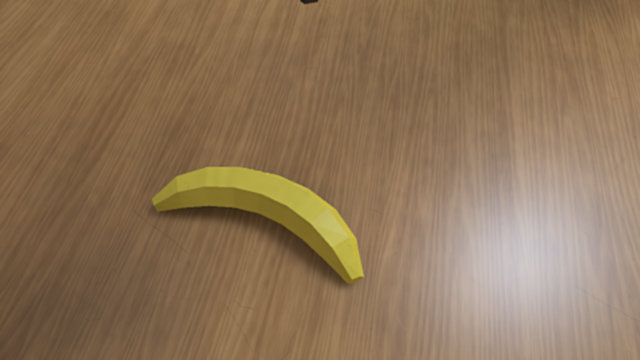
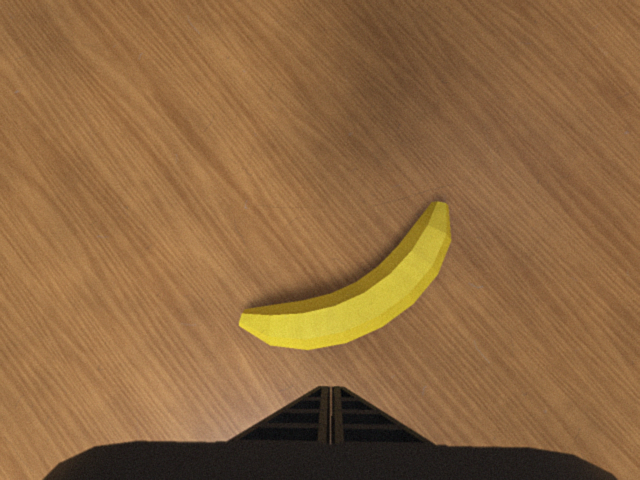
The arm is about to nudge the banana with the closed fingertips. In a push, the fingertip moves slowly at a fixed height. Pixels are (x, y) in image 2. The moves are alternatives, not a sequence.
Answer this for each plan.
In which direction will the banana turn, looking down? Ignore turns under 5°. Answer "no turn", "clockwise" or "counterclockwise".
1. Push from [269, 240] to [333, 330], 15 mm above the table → counterclockwise
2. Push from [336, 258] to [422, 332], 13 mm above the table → clockwise
